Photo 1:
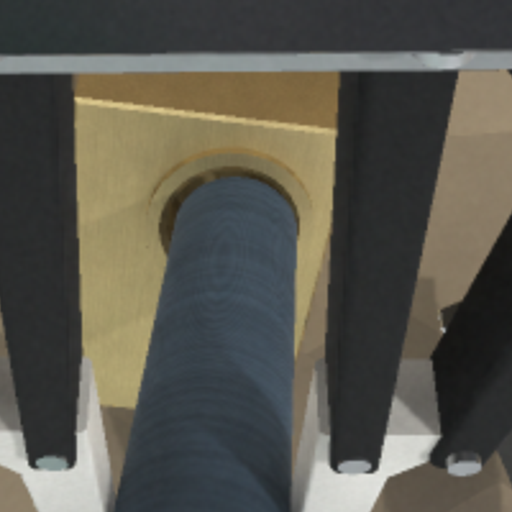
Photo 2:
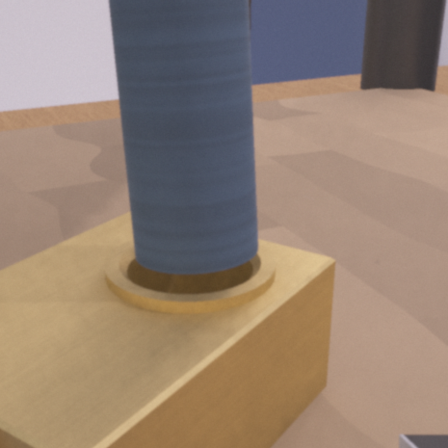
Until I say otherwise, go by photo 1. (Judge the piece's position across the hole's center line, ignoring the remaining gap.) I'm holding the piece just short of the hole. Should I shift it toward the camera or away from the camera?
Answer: I should shift it away from the camera.
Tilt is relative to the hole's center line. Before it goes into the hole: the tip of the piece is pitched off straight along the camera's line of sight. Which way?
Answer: Away from the lens
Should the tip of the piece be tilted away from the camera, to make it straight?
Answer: No
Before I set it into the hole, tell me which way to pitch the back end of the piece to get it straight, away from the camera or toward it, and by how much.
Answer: Away from the camera by 2°
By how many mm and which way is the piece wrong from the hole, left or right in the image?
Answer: 2 mm right
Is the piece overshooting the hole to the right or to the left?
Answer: right
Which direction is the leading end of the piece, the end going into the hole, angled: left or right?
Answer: right
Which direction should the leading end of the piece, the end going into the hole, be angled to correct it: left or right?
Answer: left
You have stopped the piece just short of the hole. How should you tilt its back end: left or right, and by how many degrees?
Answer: Right, 4°
